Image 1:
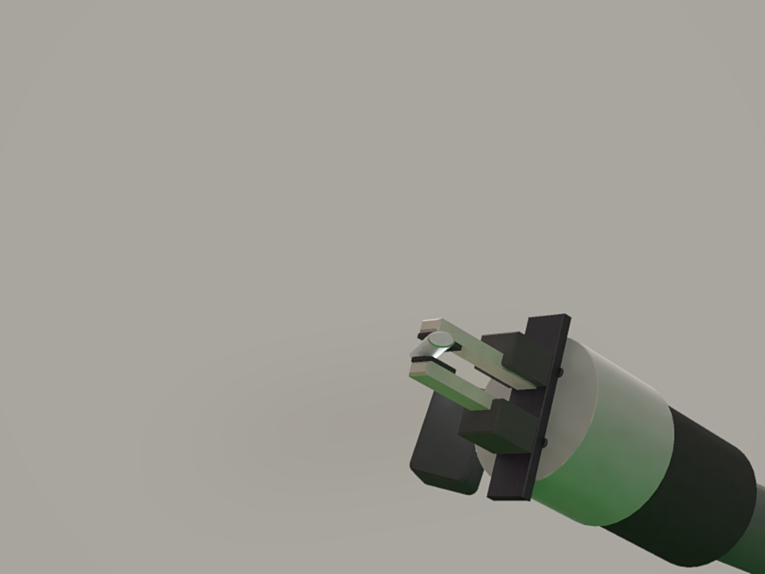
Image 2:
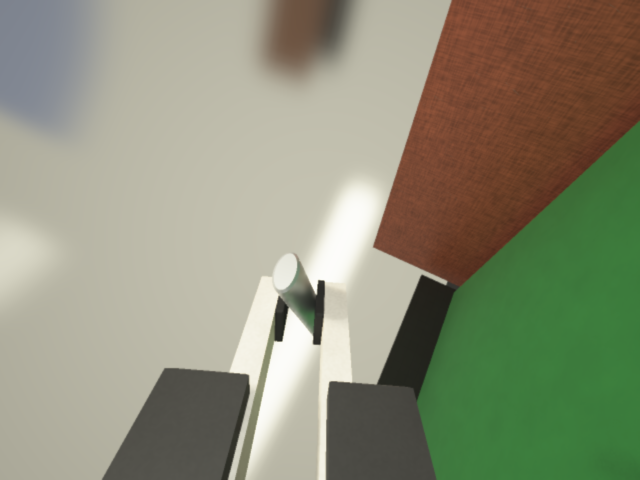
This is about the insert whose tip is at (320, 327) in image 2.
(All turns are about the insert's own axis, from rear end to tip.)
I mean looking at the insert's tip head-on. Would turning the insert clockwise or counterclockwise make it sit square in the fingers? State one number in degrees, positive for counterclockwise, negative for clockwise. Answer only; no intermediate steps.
-10

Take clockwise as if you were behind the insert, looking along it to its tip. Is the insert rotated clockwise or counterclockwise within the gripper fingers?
Clockwise

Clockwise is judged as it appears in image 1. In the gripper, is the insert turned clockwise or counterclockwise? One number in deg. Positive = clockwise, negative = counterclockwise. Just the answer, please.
-10

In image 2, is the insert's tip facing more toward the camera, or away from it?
Away
